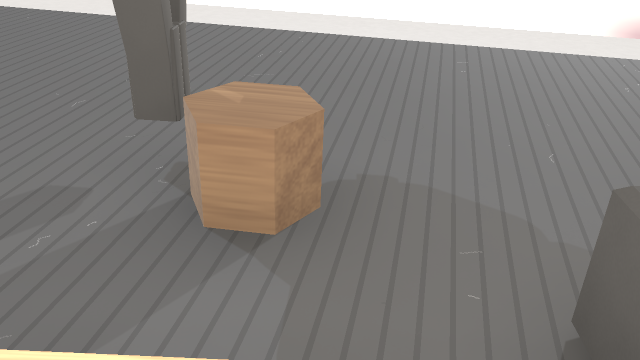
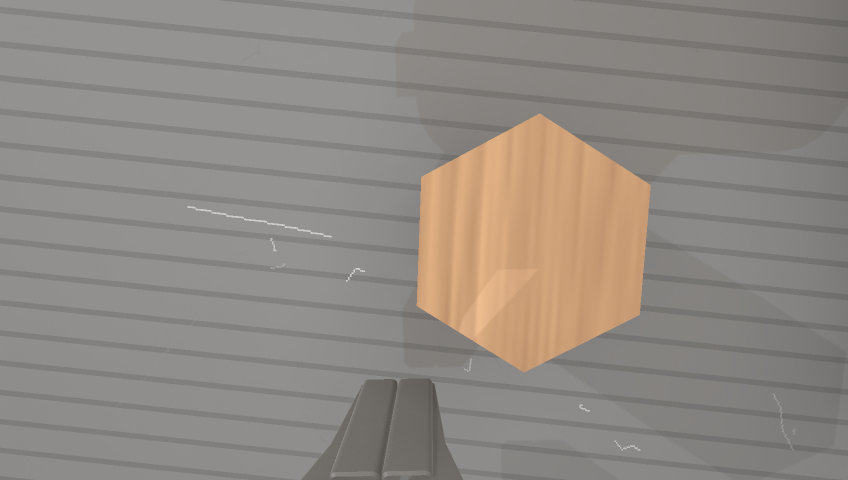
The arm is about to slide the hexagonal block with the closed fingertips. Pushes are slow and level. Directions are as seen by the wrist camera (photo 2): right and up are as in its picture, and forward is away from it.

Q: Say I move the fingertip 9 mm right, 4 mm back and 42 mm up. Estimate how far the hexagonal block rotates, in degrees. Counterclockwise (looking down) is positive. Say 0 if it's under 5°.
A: -27

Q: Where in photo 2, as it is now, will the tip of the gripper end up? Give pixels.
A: [433, 258]
